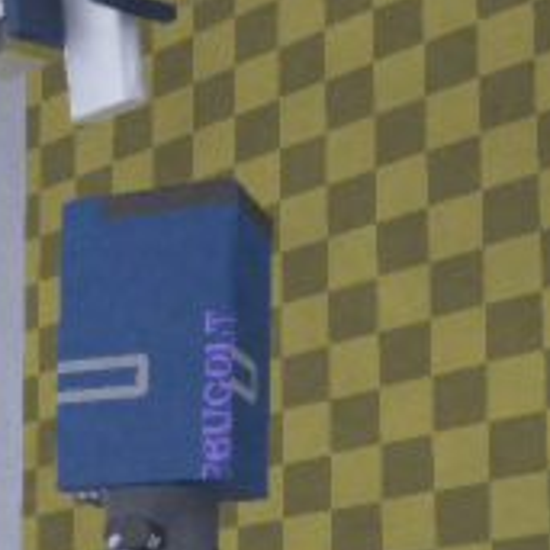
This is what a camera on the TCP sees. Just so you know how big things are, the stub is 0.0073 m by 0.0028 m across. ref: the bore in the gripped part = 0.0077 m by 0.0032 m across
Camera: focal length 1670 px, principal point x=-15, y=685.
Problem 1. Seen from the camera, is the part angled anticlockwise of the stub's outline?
No

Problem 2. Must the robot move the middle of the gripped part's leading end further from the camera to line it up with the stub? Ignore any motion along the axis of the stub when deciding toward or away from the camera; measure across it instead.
Yes

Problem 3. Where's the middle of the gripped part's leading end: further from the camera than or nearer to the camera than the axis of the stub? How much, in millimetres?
Nearer, 5 mm

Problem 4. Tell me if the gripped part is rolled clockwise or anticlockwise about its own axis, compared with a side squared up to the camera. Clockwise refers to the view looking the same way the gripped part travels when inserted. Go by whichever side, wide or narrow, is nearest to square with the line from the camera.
Anticlockwise

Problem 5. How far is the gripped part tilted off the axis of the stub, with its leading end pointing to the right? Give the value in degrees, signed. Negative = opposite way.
8

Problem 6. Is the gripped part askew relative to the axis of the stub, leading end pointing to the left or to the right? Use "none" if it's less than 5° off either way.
Right

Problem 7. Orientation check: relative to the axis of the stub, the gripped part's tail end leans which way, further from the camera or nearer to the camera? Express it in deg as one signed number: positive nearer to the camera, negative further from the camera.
7

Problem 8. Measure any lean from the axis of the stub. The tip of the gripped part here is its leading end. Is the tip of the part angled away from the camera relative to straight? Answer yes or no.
yes

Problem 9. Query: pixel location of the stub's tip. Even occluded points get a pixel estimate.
x=109, y=111

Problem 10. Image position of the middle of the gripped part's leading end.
x=168, y=209

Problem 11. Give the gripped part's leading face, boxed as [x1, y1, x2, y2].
[58, 175, 275, 240]

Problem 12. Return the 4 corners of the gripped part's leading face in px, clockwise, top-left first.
x=58, y=200, x=236, y=175, x=275, y=218, x=107, y=240

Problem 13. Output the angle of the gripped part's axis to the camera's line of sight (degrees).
70°

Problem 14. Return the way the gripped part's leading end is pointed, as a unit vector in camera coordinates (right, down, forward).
[0.03, -1.00, 0.06]

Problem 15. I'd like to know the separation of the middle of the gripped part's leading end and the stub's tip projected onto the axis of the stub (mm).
10 mm

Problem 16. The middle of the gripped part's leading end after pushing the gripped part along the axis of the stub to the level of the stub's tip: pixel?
x=154, y=87

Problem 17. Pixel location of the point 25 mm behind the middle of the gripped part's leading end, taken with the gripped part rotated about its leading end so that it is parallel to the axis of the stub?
x=202, y=514
